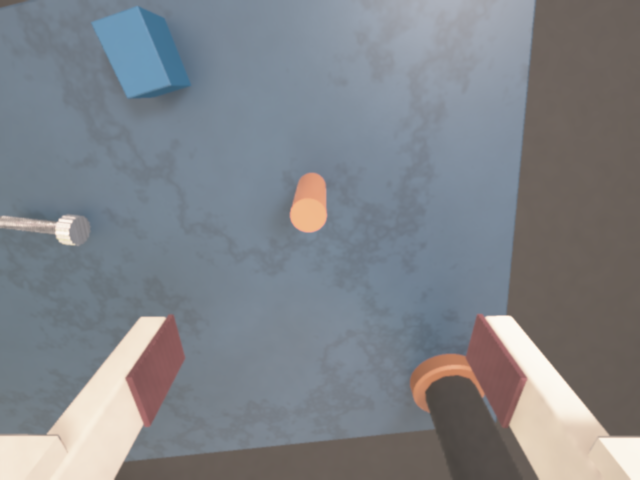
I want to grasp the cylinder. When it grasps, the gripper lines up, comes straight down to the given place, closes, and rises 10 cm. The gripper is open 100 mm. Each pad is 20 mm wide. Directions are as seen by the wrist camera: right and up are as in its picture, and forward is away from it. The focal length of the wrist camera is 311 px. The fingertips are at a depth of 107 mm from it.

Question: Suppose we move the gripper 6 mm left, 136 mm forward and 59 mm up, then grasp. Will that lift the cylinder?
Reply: Yes

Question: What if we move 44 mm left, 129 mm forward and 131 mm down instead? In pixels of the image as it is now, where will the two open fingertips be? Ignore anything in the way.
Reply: (199, 456) and (330, 456)

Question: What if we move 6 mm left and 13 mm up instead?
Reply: (162, 299) and (452, 298)
